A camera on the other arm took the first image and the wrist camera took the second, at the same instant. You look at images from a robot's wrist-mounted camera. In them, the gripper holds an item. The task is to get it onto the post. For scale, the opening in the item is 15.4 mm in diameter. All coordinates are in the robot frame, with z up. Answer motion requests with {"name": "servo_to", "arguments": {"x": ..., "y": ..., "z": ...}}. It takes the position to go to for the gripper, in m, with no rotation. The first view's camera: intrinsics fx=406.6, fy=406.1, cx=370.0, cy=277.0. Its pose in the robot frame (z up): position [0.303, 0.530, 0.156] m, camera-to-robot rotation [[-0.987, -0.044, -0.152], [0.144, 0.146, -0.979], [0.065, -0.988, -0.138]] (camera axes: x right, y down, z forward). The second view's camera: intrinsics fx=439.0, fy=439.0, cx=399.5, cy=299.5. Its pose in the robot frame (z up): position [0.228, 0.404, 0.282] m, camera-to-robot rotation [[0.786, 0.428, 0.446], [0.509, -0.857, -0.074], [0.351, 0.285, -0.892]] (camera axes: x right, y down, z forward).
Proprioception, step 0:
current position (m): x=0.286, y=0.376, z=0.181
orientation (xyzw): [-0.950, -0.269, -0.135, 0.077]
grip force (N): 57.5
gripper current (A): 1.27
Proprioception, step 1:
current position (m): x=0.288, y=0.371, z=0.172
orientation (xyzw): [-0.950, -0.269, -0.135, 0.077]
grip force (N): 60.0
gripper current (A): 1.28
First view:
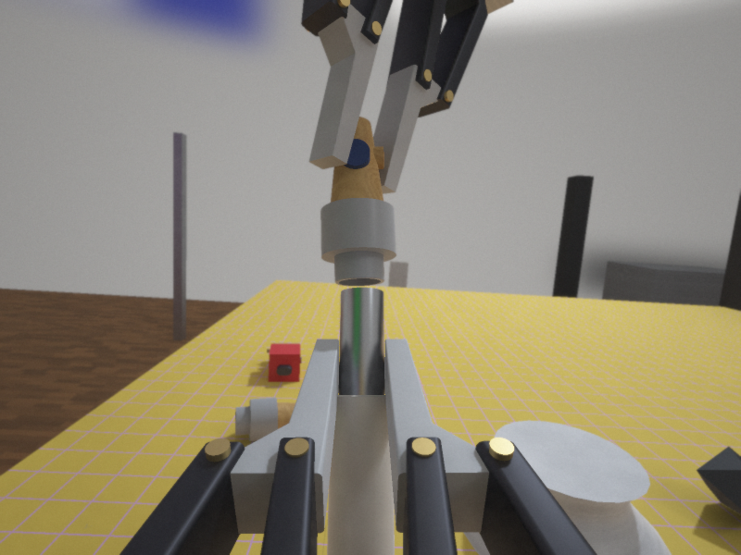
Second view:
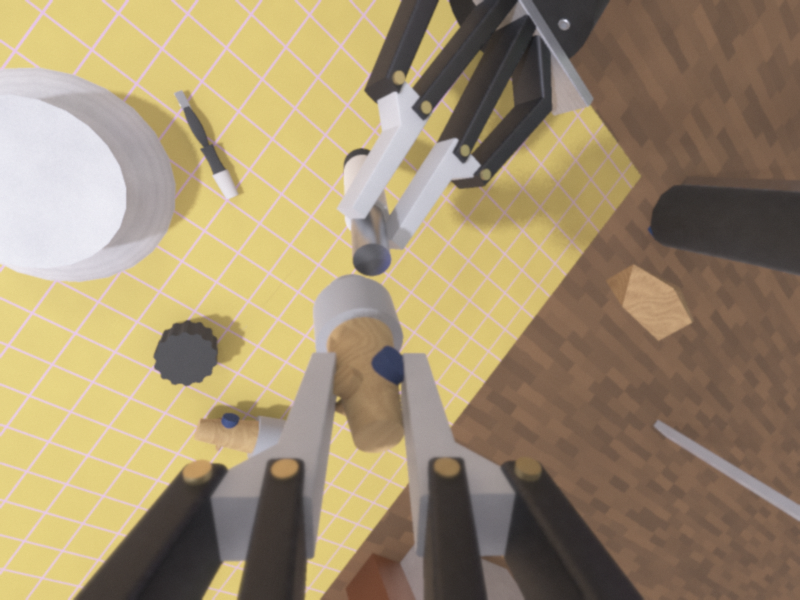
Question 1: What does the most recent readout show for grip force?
60.0 N
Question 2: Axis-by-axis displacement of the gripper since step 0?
x=0.002, y=-0.005, z=-0.009
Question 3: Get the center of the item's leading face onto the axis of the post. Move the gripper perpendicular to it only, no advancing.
{"name": "servo_to", "arguments": {"x": 0.289, "y": 0.383, "z": 0.177}}
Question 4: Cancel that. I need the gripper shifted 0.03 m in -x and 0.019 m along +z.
{"name": "servo_to", "arguments": {"x": 0.258, "y": 0.371, "z": 0.191}}
